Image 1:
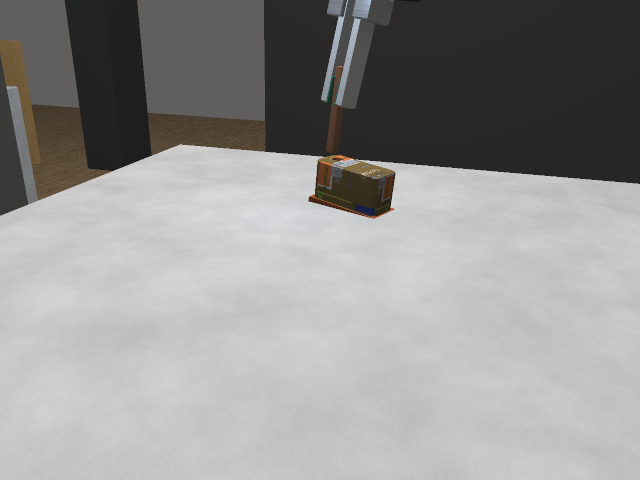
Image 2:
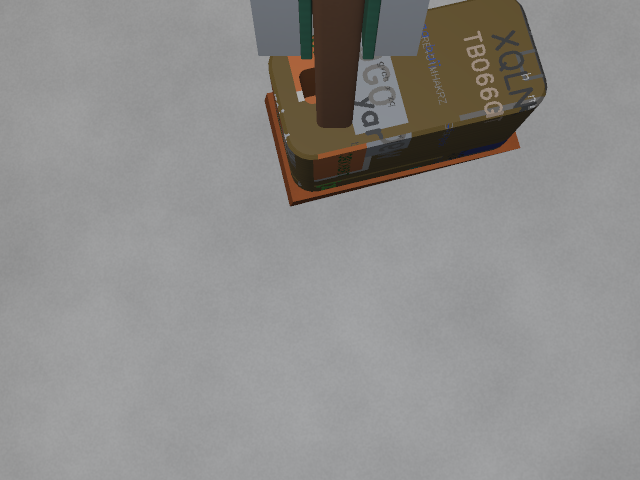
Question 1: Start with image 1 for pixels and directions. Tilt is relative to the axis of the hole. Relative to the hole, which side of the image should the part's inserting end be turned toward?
Right
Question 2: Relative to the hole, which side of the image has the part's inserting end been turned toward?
Left
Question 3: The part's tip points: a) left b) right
a
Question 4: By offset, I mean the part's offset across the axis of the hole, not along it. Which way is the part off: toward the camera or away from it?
Toward the camera, 9 mm.
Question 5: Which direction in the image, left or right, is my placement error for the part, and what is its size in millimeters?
Left, 5 mm
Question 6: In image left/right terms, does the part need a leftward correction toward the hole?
No
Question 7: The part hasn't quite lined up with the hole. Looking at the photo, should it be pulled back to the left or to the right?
It should be pulled back to the right.
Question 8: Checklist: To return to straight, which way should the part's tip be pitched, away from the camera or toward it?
The tip should be pitched 2° away from the camera.
